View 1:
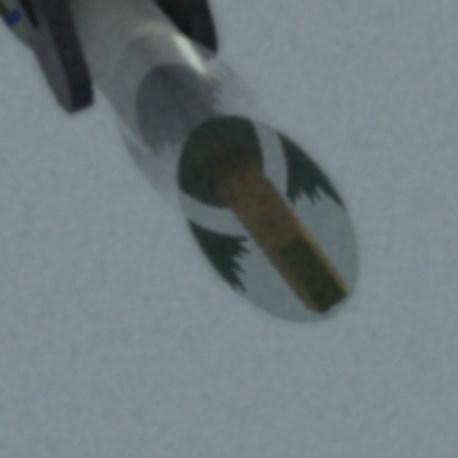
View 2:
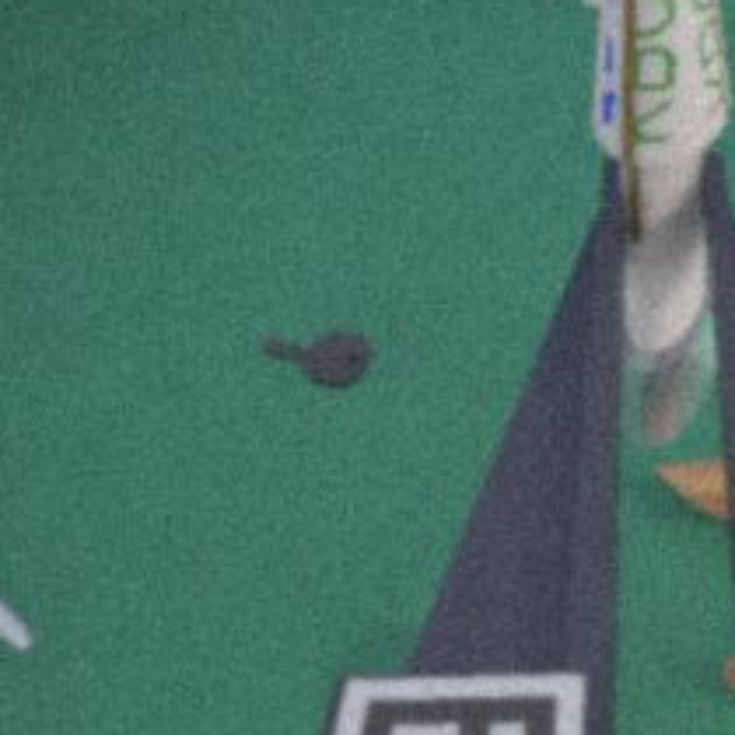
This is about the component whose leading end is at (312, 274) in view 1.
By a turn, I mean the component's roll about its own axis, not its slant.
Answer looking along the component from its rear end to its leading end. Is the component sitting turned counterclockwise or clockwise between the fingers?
clockwise

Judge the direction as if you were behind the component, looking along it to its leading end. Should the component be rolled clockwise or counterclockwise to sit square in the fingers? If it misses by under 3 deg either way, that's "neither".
counterclockwise

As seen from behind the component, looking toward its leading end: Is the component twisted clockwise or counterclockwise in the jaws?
clockwise
